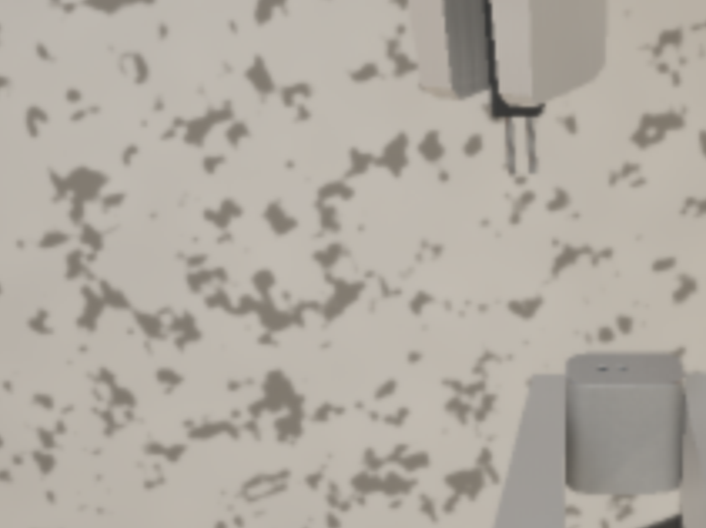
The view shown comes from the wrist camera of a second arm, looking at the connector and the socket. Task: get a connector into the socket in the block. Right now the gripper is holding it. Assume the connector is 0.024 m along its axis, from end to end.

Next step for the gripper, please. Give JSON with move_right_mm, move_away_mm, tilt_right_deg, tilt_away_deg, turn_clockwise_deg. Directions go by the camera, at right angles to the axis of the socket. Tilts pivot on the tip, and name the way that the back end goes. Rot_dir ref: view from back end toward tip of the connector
{"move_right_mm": 11.2, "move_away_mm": 2.9, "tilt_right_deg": 3, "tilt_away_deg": 0, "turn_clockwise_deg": -3}

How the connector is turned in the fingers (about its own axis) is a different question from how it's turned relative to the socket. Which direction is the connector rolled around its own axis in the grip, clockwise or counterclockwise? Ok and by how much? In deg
Unclear from this view: probably between 15° counterclockwise and 68° counterclockwise. A closer look or another angle would help.
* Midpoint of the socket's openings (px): (612, 367)
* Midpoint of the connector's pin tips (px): (522, 173)
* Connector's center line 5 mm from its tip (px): (519, 133)
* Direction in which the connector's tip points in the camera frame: [0.06, 0.97, 0.25]
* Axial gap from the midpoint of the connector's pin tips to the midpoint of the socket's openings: 27.3 mm
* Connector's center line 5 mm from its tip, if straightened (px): (522, 133)
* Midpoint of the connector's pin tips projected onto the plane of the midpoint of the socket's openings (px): (525, 377)
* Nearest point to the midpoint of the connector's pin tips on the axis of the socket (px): (614, 166)
